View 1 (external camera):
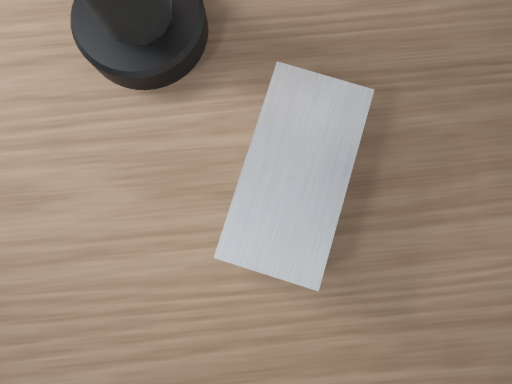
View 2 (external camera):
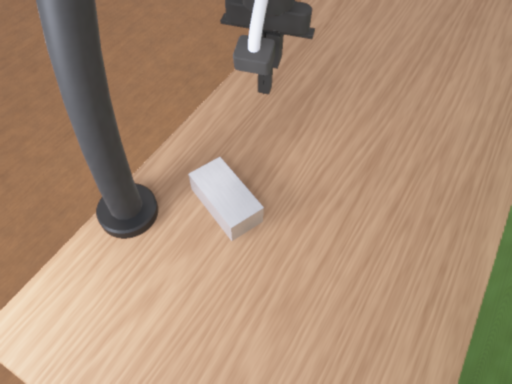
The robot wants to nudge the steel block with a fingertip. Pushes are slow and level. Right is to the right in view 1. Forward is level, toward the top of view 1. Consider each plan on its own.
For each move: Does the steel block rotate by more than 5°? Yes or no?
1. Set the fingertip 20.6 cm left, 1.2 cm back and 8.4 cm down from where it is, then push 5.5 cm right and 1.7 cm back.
No
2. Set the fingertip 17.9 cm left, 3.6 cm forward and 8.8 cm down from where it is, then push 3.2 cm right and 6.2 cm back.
Yes
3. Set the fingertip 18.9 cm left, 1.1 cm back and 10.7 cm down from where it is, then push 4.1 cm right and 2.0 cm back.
No
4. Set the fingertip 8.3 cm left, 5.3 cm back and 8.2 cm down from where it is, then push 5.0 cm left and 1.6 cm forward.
No
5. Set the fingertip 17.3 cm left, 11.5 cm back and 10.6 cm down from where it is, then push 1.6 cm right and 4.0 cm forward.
No
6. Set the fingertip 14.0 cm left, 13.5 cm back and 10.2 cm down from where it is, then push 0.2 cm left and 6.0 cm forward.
No
